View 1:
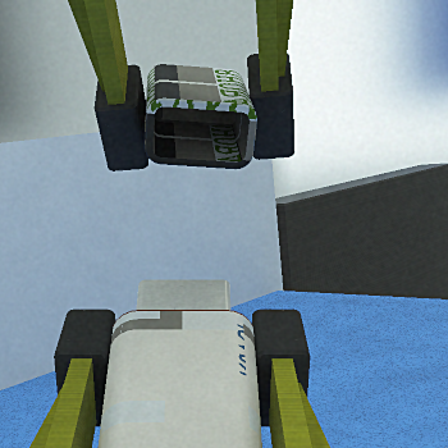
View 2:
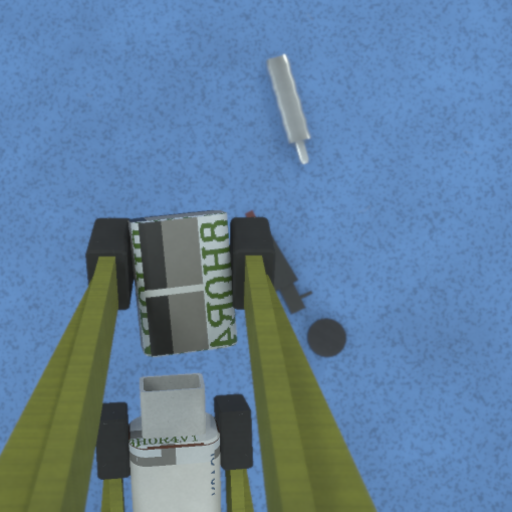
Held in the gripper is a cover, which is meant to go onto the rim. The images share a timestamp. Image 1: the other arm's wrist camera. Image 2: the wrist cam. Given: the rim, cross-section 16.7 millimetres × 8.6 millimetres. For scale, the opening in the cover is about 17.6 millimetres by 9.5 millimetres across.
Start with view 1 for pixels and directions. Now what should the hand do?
Tilt the cover's rear end 3° right and 9° to the near side, pivoting on its leading end. Turn it 5° clockwise, as seen from its rear end. Shift the cover 2.6 mm left and 22.6 mm to the far side. Then push it straight on.

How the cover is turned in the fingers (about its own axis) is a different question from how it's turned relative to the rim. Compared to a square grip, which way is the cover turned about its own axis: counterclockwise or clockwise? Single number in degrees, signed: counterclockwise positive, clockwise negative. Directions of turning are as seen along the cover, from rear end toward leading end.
+10

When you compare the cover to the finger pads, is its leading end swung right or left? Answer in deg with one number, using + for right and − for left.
+5

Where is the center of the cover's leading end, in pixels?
(200, 134)

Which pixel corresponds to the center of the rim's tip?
(184, 299)

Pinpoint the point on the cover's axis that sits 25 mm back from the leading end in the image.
(195, 100)

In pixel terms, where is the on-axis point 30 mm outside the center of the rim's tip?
(186, 215)

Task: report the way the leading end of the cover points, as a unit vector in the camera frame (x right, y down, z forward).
[0.05, 0.50, -0.86]

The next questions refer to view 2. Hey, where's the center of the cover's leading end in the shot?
(188, 344)

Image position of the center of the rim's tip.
(171, 382)

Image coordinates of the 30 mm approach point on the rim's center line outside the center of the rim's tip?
(167, 273)

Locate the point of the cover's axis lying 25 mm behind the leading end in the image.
(178, 232)

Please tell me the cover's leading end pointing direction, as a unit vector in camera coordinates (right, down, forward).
[0.09, 0.99, 0.13]

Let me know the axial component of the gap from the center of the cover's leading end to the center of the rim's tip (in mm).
20.9 mm

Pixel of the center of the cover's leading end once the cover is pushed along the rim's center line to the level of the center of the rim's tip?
(191, 428)

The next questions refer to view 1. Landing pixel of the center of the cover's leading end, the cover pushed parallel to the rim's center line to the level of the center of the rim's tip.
(200, 190)

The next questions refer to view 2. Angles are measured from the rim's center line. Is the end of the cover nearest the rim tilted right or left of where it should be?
right
